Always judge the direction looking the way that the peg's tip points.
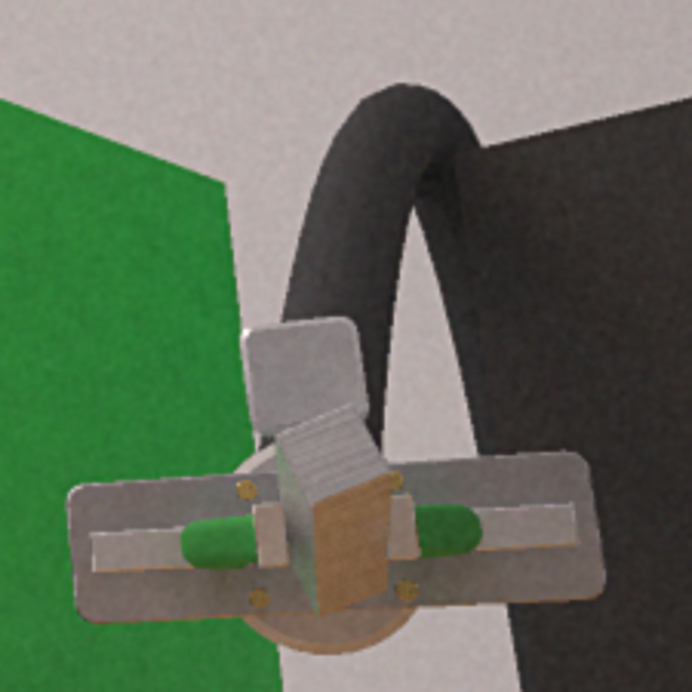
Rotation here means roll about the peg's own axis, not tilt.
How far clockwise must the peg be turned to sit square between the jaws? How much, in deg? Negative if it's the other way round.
-20
